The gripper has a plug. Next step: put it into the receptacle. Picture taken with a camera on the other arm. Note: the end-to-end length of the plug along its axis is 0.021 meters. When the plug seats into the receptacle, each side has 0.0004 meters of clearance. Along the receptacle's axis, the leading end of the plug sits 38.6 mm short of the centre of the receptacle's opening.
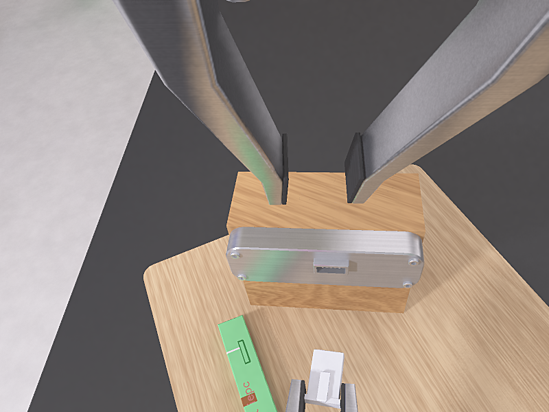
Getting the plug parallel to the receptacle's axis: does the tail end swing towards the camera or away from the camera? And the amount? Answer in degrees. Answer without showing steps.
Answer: 1° away
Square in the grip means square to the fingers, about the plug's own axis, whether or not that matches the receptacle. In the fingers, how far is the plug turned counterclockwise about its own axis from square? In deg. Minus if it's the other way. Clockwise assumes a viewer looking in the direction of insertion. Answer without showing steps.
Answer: 4
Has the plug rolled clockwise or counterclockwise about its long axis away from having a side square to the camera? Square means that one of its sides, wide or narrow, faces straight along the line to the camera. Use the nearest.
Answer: Counterclockwise
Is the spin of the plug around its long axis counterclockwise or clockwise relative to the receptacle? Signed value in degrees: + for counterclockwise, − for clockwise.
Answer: 4
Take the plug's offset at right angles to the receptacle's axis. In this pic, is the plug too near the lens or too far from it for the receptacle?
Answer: Too far
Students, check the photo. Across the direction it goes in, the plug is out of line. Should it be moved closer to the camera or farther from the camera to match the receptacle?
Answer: Closer
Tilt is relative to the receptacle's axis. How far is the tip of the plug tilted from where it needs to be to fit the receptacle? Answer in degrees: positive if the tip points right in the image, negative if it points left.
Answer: +6°
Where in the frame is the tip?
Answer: (329, 352)
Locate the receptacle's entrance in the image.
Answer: (331, 270)
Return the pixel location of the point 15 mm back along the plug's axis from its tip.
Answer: (324, 387)
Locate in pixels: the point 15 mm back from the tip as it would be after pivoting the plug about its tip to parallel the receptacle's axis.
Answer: (328, 388)
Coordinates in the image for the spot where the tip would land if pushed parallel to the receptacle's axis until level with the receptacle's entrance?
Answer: (331, 274)
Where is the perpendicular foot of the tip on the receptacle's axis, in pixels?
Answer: (328, 349)
